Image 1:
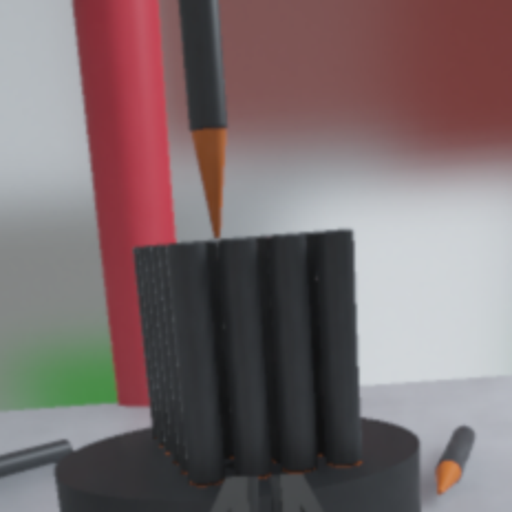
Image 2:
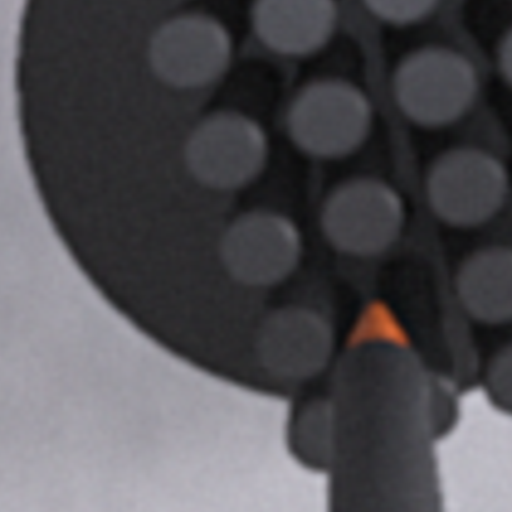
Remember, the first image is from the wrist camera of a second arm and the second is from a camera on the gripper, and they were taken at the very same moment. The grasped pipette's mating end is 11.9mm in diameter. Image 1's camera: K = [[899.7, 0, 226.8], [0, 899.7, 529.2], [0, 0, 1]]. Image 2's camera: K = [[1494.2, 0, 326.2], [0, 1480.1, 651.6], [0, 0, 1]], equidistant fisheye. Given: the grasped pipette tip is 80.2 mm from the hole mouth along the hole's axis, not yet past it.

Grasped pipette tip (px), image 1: [217, 237]
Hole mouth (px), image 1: [242, 464]
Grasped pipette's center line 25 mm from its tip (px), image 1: [211, 160]
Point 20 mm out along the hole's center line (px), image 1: [238, 411]
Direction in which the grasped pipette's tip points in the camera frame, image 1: [0.08, 0.95, 0.31]
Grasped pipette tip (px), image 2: [375, 310]
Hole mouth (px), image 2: [382, 210]
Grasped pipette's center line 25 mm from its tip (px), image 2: [377, 358]
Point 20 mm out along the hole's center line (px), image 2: [384, 231]
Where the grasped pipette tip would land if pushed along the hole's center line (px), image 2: [369, 204]
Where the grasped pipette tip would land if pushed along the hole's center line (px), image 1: [235, 464]

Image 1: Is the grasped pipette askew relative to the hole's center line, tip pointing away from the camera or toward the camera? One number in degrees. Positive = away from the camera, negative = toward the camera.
0

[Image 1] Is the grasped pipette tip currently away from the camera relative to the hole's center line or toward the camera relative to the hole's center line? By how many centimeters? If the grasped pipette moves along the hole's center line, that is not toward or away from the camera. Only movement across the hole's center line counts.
Away, 0.15 cm

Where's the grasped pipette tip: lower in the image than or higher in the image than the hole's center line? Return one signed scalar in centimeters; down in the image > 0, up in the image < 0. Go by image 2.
-0.13
